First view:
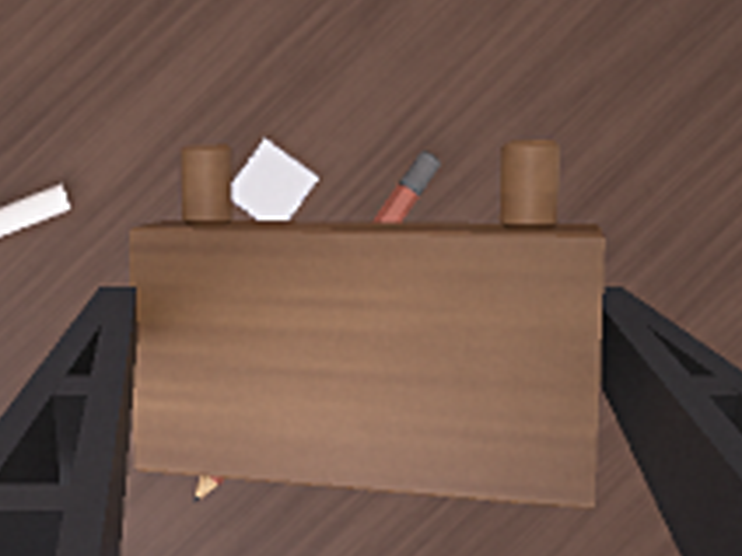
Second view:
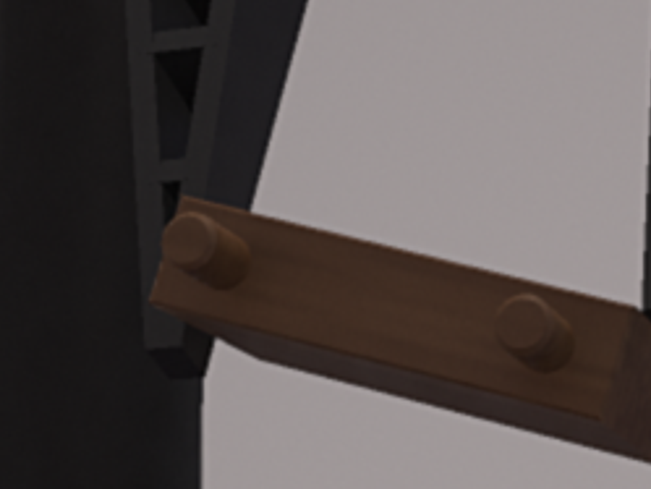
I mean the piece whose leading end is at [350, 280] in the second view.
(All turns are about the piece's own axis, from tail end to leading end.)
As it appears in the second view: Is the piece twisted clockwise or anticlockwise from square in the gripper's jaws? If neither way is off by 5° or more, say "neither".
clockwise

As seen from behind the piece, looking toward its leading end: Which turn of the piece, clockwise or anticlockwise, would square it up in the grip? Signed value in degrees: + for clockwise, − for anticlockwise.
+17.8

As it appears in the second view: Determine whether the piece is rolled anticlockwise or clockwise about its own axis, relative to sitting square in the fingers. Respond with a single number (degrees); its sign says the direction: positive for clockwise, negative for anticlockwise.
+17.8
